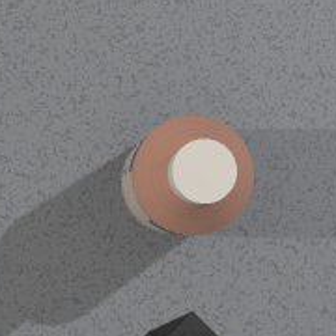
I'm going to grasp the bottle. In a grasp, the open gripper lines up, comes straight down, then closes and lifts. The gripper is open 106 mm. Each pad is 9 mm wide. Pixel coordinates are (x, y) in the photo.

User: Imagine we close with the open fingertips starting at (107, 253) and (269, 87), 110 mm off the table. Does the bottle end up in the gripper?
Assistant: Yes.
